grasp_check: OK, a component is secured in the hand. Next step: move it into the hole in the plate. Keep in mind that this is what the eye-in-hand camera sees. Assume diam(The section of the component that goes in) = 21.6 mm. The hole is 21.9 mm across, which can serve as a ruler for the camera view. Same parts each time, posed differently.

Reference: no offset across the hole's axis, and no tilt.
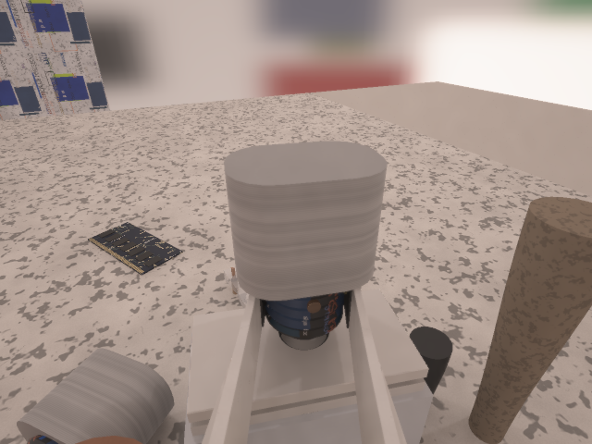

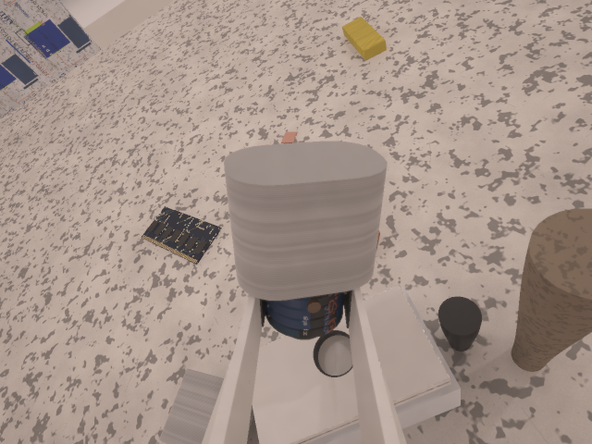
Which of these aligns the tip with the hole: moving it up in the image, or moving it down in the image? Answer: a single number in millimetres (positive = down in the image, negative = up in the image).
5.4
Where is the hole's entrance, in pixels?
[334, 352]
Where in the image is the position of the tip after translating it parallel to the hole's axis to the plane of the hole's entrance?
[326, 343]

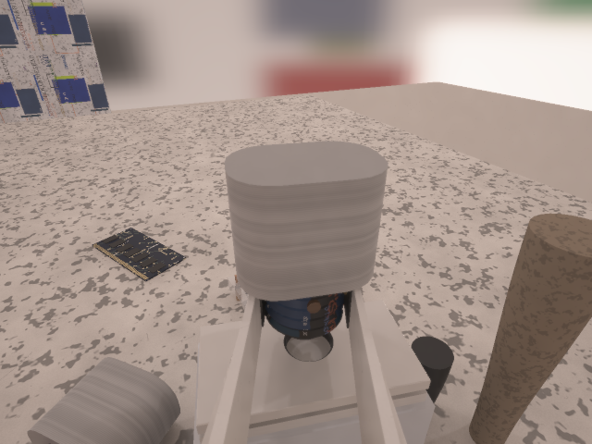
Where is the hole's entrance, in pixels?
[308, 340]
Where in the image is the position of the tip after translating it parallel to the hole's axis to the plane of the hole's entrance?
[303, 340]

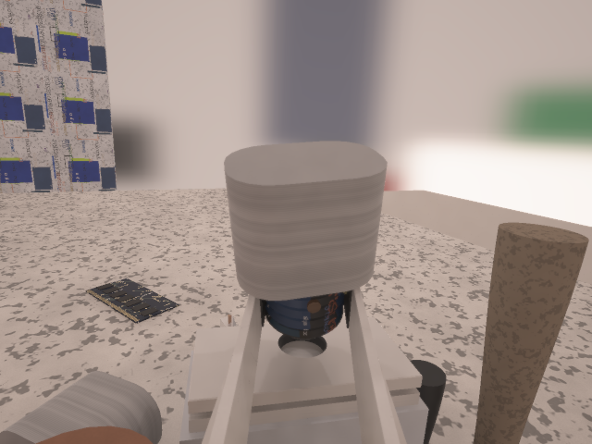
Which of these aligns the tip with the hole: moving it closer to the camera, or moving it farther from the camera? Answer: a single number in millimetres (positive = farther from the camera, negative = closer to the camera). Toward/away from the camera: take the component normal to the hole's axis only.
6.2
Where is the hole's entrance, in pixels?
[302, 342]
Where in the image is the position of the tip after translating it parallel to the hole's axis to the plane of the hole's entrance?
[302, 350]

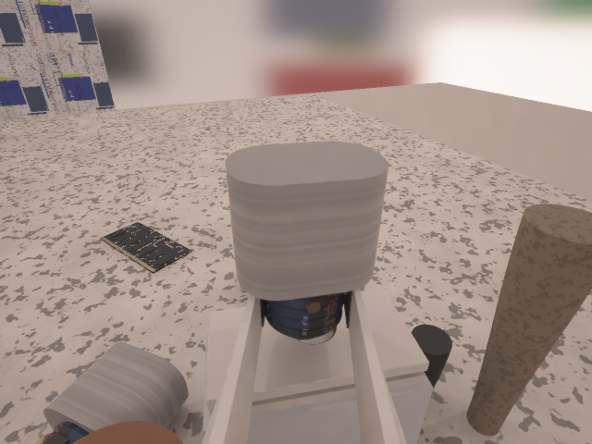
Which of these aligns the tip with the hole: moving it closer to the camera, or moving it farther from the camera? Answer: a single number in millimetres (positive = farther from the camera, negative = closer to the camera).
9.4
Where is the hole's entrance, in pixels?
[312, 325]
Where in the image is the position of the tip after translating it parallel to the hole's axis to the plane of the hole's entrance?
[303, 339]

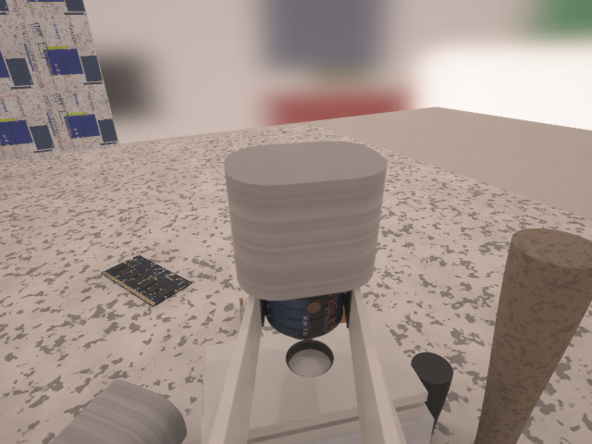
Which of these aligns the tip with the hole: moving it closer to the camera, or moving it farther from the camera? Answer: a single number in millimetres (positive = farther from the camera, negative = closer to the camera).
2.3
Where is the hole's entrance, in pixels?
[309, 357]
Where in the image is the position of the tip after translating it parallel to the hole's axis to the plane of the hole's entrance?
[305, 361]

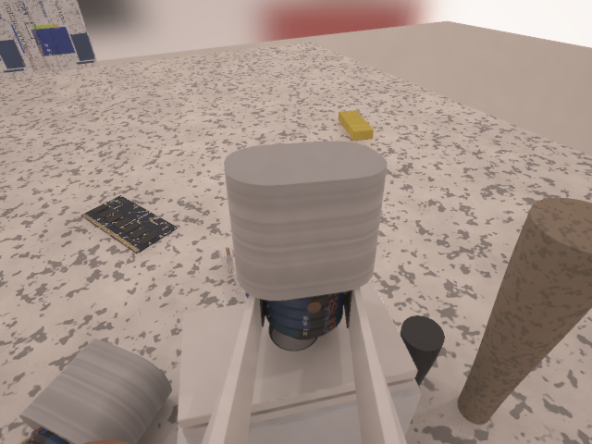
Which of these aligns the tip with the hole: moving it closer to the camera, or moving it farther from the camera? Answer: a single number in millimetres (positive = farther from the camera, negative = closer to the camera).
-0.6
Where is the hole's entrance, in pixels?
[294, 328]
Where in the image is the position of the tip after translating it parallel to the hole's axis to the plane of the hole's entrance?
[303, 326]

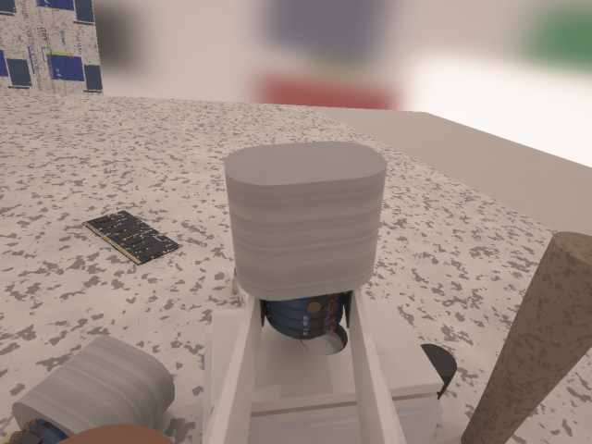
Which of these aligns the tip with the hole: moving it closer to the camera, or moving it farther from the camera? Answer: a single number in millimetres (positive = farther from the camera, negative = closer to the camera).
2.6
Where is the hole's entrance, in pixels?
[322, 334]
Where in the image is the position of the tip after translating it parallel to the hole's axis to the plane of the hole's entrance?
[301, 333]
